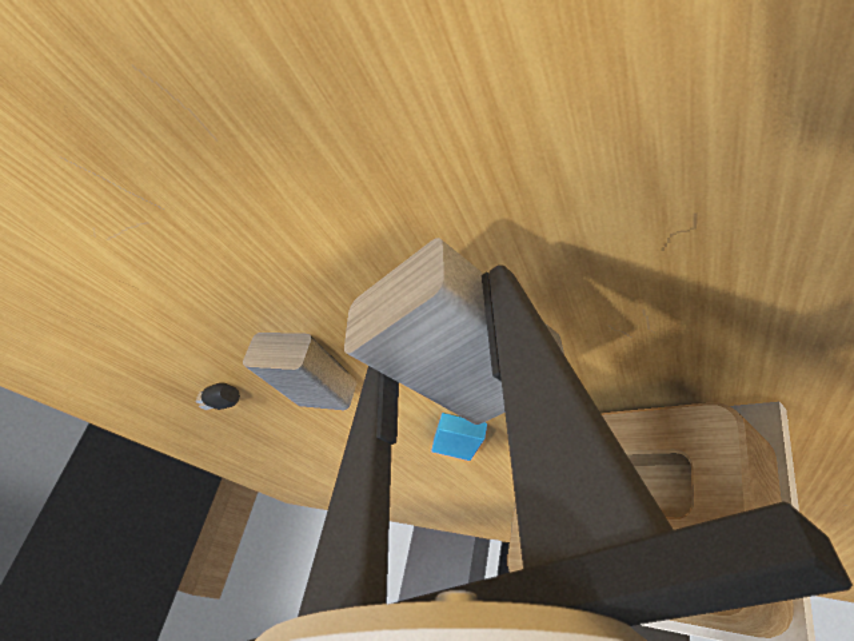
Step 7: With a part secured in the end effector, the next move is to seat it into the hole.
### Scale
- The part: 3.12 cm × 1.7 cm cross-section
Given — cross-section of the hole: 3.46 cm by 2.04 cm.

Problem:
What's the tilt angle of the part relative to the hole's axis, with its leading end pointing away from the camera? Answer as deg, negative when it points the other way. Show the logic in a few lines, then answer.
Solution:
Leading end at x=513, y=378
30 mm back along its center line: x=435, y=326
If it were straight, that would be at x=435, y=326
The difference has a component of 0.0 px away from the camera
At about 2.38 px/mm, that's 0.0 / 2.38 = 0.0 mm
Its rear end leans asin(0.0 / 30) = 0° that way
So: 0
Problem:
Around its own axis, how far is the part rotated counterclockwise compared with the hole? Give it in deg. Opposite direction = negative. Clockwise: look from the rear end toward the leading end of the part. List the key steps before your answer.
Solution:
Across its leading end, its midline runs from x=469, y=401 to x=564, y=353
Matched to the hole, that would run from x=470, y=386 to x=565, y=370
So it's rolled about 18° counterclockwise
So: 18
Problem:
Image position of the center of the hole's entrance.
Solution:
x=636, y=482
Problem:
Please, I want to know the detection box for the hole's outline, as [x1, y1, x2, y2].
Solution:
[588, 452, 690, 516]
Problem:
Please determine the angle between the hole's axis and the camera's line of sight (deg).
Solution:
30°
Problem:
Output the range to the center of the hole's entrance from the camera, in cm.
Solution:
19.4 cm
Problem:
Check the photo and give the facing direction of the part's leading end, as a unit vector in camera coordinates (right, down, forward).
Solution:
[0.71, 0.47, 0.53]
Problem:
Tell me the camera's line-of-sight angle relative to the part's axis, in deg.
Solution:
46°
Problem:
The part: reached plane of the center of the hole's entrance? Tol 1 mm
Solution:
no
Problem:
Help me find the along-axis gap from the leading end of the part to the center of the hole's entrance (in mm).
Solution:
70.7 mm
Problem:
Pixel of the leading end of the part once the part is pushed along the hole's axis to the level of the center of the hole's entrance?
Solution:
x=641, y=464
